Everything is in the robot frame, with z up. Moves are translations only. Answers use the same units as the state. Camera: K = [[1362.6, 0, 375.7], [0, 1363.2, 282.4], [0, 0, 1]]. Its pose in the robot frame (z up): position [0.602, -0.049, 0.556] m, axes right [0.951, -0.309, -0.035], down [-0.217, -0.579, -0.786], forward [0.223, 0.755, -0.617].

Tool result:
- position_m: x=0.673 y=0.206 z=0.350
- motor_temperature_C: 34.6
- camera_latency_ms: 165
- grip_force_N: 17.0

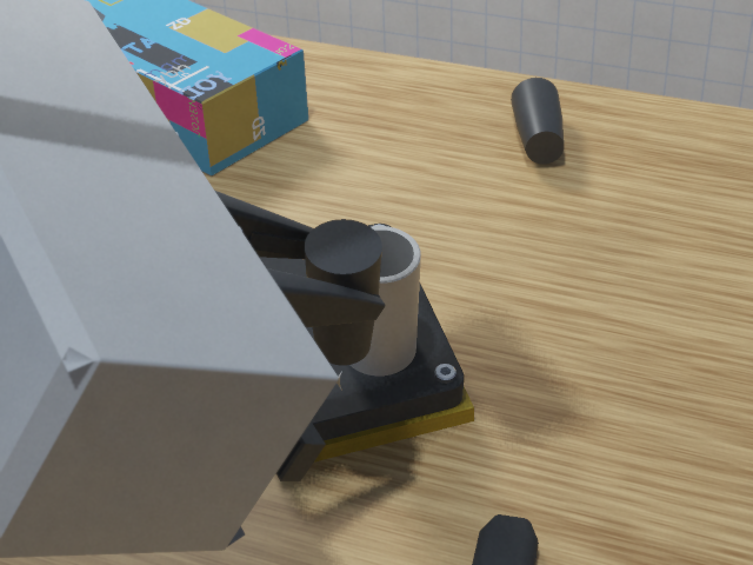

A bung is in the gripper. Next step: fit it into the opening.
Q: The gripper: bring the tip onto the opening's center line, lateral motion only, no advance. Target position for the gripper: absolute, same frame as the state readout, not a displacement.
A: x=0.693 y=0.235 z=0.354
